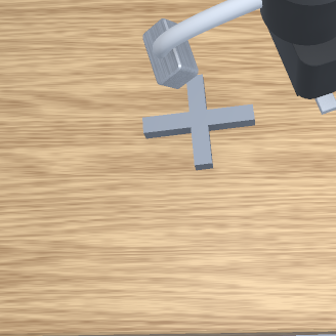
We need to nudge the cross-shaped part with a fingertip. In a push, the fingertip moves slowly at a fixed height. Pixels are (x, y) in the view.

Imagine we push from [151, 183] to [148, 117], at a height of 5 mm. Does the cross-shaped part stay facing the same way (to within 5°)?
No
